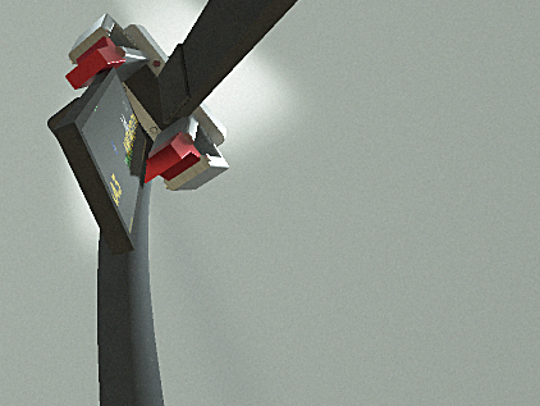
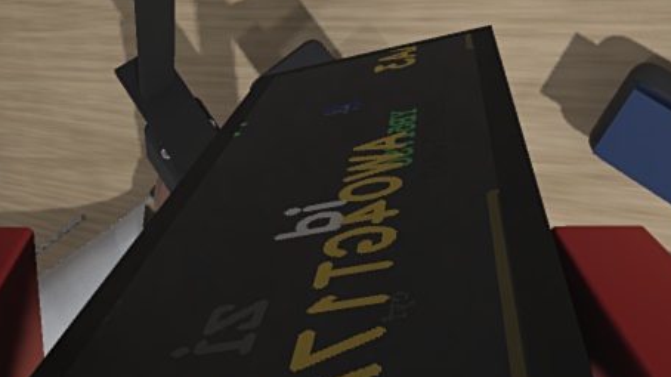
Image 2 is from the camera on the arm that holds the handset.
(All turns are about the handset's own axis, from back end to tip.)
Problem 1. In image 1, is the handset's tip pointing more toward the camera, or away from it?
Toward

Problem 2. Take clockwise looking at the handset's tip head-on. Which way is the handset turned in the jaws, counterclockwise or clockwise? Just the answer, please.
Clockwise
